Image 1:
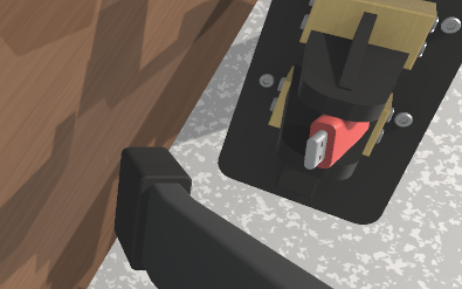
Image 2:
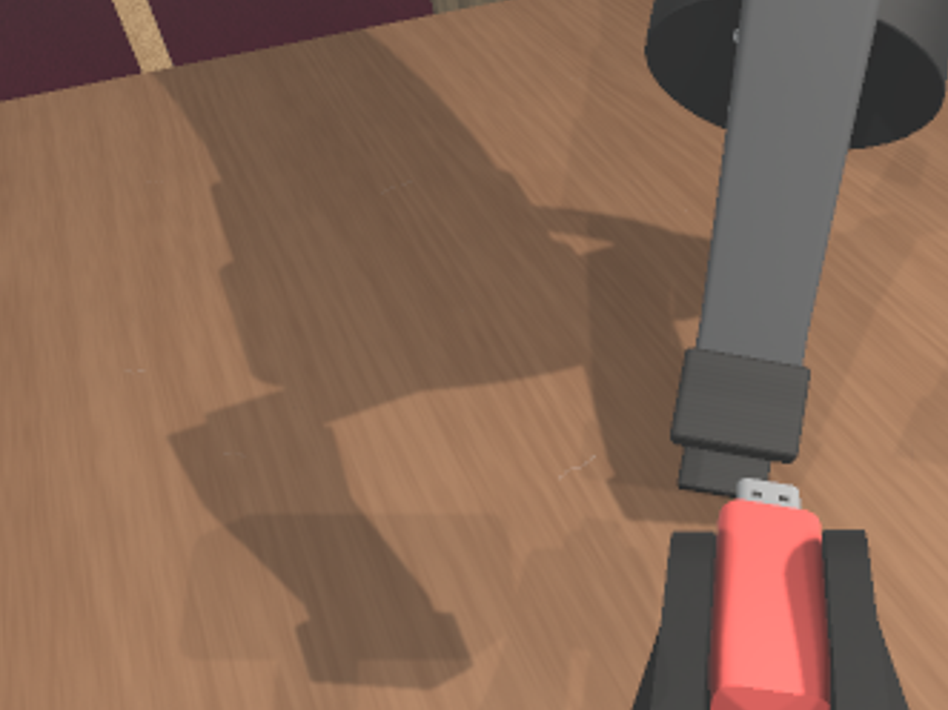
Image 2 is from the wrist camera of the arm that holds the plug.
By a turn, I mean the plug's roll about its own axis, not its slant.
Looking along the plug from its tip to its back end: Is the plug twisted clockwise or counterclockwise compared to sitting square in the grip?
counterclockwise
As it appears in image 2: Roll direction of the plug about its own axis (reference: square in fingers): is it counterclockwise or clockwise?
clockwise
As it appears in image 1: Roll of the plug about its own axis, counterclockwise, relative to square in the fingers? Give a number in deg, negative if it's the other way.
+12
